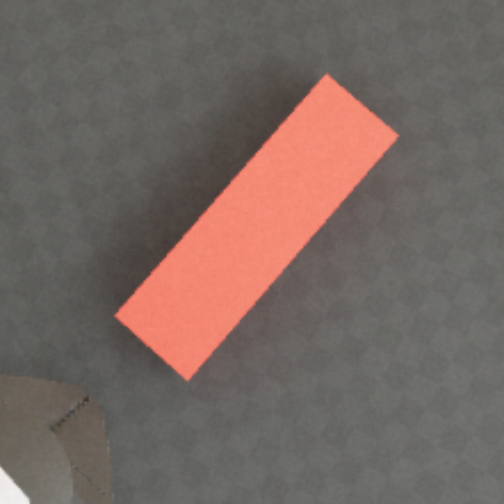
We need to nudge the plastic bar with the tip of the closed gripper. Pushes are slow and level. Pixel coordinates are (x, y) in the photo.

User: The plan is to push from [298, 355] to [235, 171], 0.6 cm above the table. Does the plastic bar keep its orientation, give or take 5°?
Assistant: No
